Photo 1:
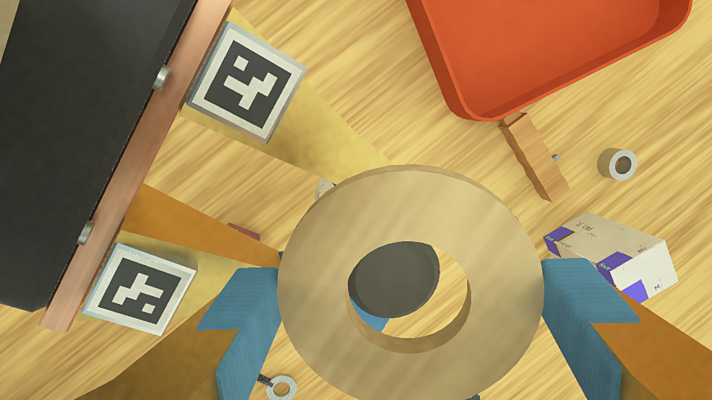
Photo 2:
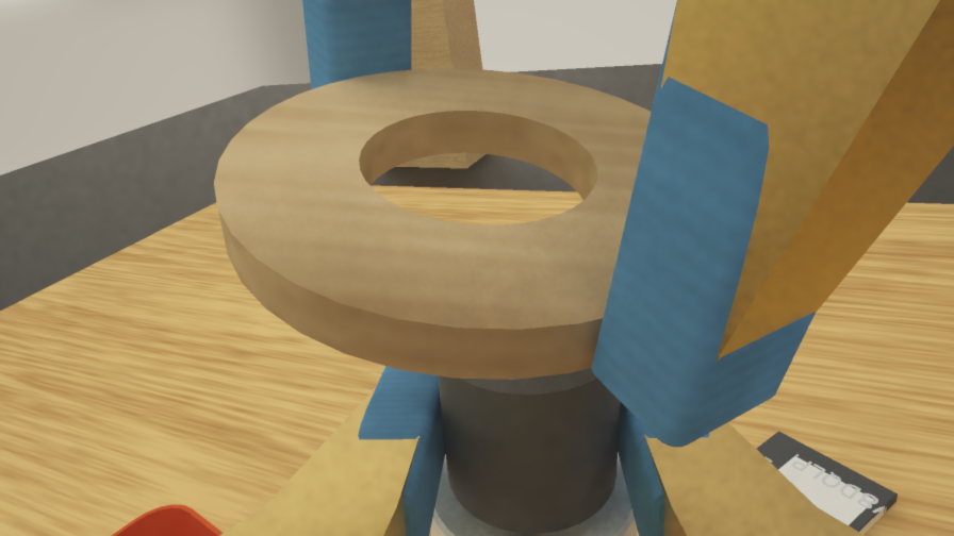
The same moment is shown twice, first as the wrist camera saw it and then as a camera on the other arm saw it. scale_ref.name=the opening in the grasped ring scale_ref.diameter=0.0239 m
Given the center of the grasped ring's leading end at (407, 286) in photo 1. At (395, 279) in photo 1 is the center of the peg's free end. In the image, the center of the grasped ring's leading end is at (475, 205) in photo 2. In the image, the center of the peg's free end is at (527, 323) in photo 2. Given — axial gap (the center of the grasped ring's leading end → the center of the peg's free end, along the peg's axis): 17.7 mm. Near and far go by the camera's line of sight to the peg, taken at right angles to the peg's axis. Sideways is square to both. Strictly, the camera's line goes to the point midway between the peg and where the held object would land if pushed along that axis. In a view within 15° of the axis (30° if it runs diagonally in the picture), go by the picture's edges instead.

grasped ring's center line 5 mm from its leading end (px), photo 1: (407, 298)
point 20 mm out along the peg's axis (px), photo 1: (416, 322)
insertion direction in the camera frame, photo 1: [-0.14, -0.28, 0.95]
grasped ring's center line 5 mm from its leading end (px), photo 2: (478, 163)
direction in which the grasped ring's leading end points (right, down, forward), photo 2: [-0.06, 0.80, 0.60]
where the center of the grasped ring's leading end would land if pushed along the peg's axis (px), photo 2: (484, 345)
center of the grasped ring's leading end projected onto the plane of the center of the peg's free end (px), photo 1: (389, 252)
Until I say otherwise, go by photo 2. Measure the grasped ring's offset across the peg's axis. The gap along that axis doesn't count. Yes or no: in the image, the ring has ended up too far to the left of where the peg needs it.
Yes
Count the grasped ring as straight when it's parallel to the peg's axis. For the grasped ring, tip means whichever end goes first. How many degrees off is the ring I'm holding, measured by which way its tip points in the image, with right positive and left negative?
-7°
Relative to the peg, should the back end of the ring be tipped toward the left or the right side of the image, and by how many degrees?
Toward the left side, 7 degrees
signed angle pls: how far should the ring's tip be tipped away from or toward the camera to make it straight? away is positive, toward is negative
-11°
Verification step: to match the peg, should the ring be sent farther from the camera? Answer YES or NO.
YES
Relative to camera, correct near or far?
Far
